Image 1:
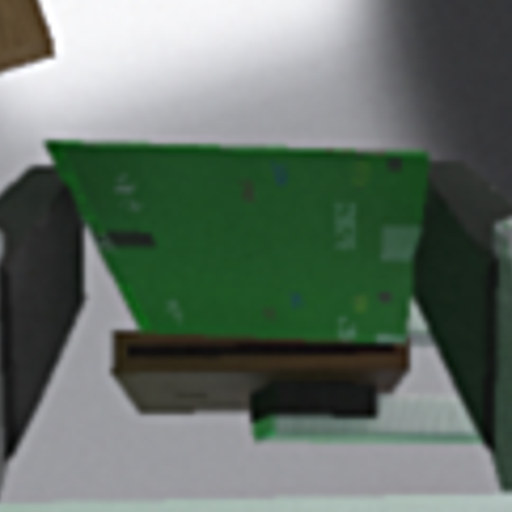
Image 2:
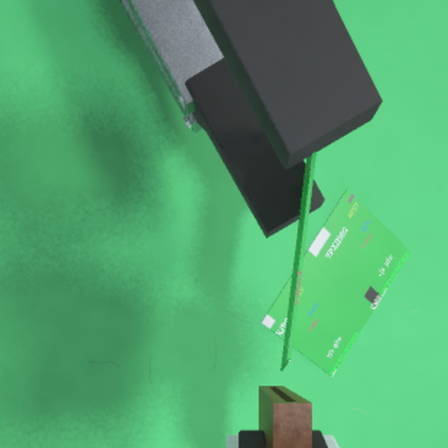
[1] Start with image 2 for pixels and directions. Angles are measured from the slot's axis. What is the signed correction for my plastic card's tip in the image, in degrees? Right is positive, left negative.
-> 7°
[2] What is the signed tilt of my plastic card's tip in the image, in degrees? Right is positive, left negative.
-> -7°
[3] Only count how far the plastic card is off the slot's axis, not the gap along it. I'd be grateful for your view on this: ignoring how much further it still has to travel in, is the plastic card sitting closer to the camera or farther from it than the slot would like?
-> closer
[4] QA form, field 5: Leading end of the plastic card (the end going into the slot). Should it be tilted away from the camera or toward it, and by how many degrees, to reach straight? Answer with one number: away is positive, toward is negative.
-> 5°
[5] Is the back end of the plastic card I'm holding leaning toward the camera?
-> No.
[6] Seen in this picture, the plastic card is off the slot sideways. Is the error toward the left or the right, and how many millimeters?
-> Toward the right, 2 mm
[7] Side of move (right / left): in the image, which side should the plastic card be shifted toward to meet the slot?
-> Left
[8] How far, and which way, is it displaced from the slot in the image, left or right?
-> 2 mm right
